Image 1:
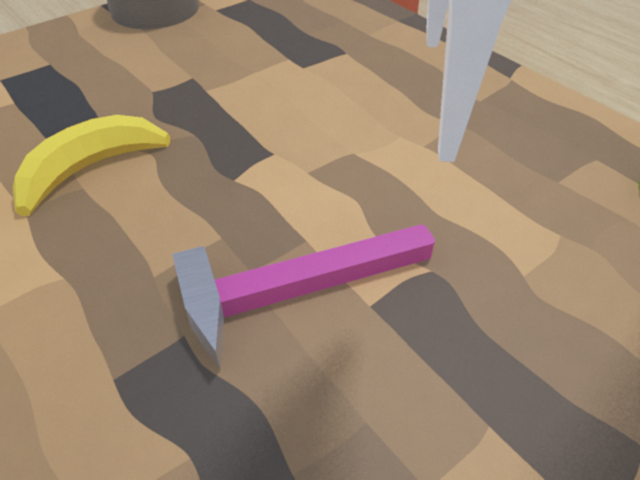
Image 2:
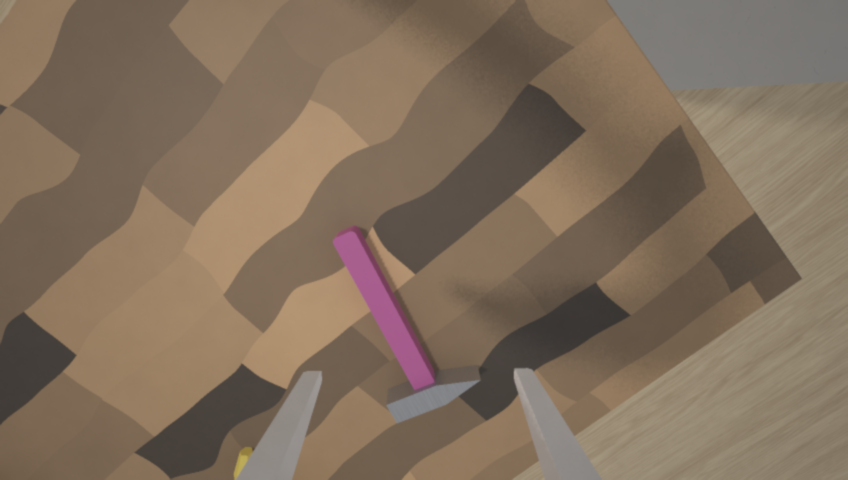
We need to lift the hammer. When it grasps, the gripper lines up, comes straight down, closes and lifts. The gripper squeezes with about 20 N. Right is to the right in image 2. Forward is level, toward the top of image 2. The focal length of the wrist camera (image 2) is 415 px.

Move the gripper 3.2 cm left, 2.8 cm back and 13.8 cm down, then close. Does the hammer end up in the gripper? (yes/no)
no

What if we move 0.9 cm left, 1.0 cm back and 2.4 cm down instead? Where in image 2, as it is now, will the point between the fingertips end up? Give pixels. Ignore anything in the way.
(399, 360)

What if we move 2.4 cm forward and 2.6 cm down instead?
(417, 296)

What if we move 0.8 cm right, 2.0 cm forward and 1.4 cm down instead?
(434, 316)

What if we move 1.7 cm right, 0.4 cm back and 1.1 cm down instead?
(455, 366)
